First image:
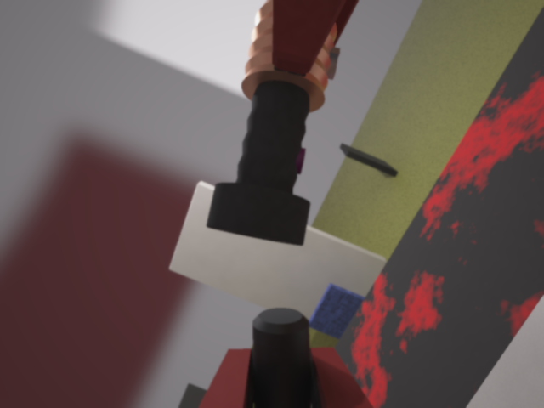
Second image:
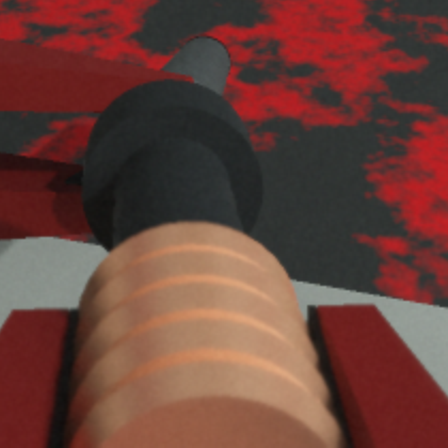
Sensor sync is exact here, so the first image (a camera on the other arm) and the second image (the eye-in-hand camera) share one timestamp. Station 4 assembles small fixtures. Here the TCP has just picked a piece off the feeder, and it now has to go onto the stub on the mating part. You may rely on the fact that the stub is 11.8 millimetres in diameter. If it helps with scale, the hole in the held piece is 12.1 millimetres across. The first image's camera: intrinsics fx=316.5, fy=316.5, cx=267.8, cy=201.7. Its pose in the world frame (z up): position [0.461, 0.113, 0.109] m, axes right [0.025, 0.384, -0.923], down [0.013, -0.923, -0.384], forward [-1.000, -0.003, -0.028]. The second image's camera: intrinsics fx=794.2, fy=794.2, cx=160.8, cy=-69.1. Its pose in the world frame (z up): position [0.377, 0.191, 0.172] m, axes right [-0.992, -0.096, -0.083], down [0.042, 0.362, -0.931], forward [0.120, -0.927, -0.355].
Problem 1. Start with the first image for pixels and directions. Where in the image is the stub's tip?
(280, 315)
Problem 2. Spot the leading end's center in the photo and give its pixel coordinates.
(254, 236)
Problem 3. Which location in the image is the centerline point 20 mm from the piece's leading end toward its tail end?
(271, 152)
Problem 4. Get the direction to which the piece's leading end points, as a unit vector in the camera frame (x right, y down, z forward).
[-0.19, 0.97, -0.14]
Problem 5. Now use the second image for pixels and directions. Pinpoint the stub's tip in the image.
(144, 167)
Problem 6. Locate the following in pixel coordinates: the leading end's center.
(168, 157)
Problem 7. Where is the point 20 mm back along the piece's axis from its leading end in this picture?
(178, 239)
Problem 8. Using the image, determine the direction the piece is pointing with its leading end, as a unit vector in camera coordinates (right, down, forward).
[-0.04, -0.16, 0.99]
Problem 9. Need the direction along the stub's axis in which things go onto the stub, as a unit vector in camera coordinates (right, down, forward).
[0.12, 0.04, 0.99]
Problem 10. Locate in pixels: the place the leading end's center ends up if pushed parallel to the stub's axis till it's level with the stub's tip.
(180, 133)
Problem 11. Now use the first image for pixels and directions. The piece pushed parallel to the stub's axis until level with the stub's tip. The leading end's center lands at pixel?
(256, 306)
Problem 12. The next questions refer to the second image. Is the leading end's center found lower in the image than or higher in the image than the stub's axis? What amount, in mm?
5 mm higher
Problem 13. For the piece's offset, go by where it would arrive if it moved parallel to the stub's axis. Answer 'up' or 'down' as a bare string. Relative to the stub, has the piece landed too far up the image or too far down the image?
up
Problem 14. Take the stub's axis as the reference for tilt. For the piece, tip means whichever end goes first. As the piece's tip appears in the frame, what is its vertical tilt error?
Tip tilted up
